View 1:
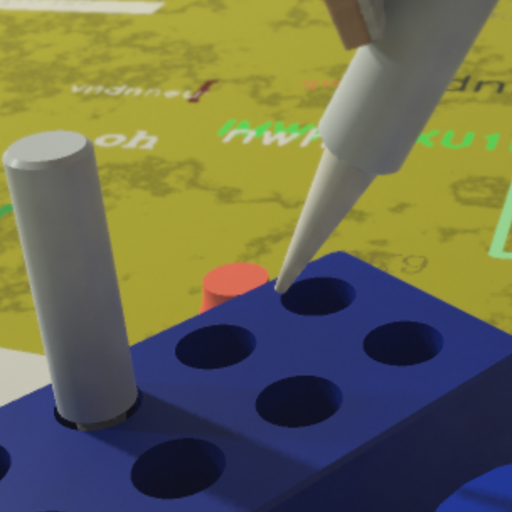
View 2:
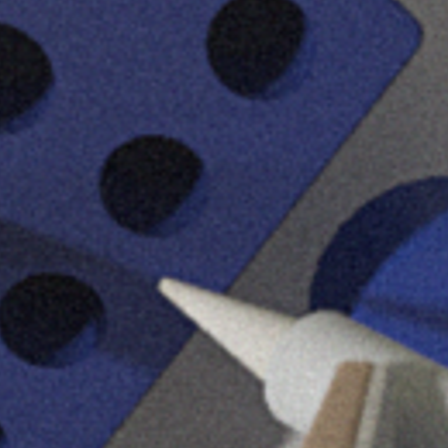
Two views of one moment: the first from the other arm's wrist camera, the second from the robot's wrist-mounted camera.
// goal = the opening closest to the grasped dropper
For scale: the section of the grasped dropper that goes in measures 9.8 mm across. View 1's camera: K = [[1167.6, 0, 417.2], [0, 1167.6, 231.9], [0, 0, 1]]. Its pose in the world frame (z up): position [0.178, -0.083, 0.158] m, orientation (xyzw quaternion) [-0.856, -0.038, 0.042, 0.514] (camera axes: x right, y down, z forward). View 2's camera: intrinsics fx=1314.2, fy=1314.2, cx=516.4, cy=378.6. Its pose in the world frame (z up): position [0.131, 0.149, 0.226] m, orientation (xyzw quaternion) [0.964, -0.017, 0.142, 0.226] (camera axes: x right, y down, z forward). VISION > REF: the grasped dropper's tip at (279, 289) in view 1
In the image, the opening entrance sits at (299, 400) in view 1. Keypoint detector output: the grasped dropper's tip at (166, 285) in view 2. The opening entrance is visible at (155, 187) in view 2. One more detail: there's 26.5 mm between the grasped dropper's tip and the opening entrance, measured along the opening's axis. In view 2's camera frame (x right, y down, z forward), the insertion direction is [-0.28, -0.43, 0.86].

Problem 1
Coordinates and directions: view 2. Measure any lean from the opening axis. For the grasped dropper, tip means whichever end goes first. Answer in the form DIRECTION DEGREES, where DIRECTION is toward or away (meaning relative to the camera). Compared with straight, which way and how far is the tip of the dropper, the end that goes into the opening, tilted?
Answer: toward 3.6
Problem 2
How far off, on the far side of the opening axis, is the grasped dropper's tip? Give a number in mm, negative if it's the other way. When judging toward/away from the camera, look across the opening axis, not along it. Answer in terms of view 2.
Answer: +5.1
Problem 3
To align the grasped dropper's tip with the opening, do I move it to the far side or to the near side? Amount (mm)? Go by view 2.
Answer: near side, 5.1 mm
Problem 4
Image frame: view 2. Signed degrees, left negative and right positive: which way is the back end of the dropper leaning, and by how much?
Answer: +29.5°
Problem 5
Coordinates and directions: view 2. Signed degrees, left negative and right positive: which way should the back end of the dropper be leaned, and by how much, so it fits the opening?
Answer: -29.5°
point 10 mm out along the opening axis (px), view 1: (294, 354)
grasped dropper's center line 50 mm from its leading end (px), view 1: (416, 45)
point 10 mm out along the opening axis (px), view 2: (158, 208)
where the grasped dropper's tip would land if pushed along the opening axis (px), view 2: (157, 219)
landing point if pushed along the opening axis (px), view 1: (293, 417)
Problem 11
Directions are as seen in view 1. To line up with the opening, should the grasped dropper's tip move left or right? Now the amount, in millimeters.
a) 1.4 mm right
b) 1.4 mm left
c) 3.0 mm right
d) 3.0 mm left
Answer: a
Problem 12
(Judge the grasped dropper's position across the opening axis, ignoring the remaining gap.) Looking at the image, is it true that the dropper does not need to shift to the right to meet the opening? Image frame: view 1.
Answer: No
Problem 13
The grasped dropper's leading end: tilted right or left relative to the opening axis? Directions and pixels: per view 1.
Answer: left
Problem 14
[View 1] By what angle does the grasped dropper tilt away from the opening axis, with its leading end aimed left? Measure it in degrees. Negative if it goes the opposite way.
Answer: +28.0
